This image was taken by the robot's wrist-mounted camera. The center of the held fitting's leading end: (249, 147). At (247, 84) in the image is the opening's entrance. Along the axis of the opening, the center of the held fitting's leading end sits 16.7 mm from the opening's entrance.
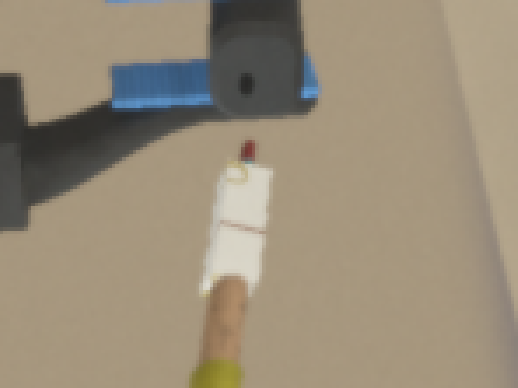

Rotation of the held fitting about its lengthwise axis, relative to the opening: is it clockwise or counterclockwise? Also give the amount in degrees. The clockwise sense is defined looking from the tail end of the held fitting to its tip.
Hard to tell from this view: probably between 30° clockwise and 8° counterclockwise. A closer look or another angle would help.
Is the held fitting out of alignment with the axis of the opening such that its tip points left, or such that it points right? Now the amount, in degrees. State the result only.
8° right
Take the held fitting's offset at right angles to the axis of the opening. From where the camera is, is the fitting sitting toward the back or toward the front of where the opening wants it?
front
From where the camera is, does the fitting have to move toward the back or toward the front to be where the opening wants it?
back
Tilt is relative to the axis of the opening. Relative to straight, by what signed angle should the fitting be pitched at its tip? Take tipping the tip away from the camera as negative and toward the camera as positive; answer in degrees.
-15°
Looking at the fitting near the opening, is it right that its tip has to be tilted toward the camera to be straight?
No
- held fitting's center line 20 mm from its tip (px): (230, 280)
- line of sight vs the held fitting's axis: 53°
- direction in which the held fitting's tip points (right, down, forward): [0.12, -0.79, 0.61]
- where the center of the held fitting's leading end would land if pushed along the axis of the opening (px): (246, 75)
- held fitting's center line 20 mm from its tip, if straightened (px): (252, 252)
